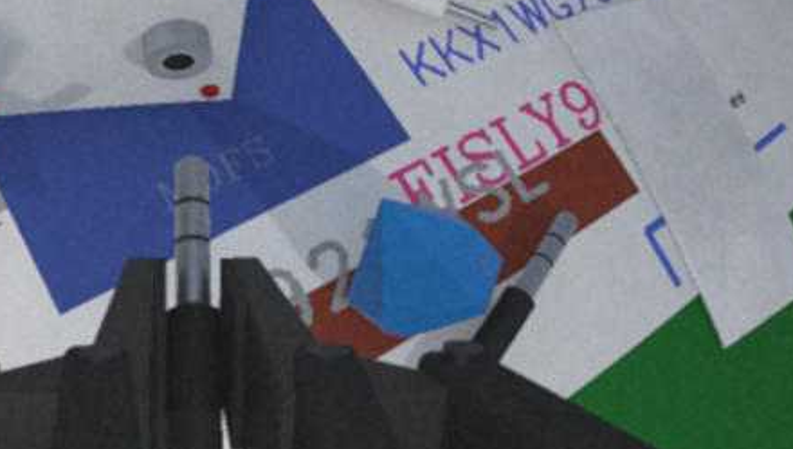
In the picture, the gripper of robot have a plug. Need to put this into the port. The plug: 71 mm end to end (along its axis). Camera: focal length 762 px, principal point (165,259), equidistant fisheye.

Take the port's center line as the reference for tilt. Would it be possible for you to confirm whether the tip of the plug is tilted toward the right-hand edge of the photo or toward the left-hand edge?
It is tilted toward the right-hand edge.
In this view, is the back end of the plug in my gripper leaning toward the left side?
Yes
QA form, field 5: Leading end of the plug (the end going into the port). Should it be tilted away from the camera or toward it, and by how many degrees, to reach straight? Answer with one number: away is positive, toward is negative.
-5°
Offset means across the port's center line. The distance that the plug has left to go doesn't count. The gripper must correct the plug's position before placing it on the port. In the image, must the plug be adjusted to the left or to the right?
To the left
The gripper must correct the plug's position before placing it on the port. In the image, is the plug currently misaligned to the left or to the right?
To the right
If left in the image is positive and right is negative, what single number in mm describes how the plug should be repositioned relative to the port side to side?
+0.7 mm
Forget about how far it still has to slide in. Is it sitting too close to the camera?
Yes
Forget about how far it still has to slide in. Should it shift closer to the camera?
No
